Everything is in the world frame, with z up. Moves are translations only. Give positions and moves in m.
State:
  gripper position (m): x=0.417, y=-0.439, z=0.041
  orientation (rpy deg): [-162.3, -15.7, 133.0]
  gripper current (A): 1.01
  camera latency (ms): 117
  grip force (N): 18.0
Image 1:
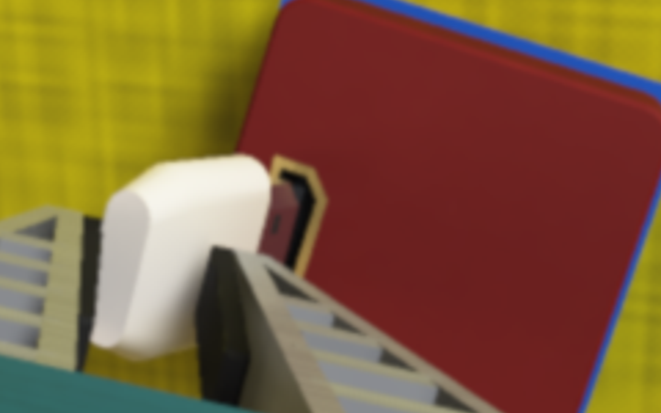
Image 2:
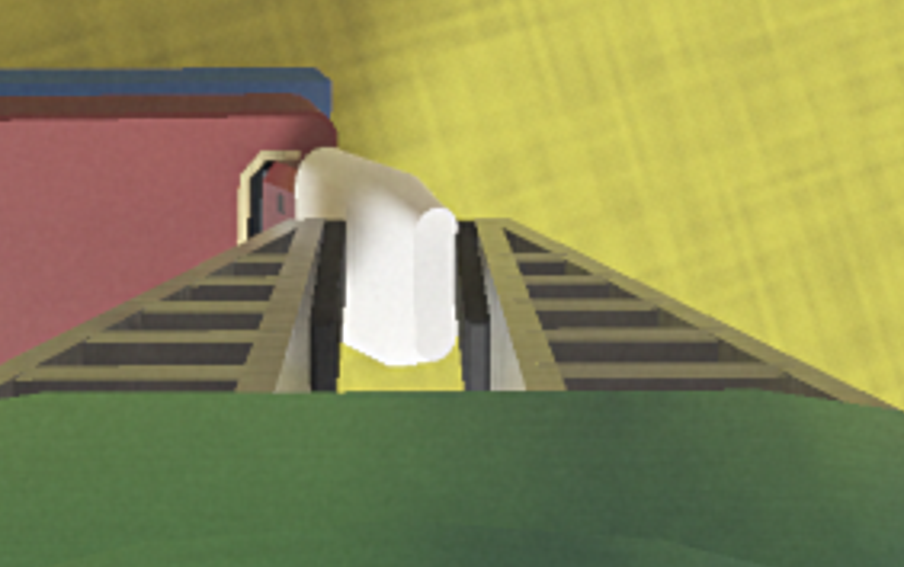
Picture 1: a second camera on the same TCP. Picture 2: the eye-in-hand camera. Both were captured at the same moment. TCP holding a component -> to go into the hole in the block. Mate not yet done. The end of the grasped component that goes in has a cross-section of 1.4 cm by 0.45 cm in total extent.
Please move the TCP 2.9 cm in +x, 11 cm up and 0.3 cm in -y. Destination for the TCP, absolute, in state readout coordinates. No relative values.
x=0.446, y=-0.442, z=0.151
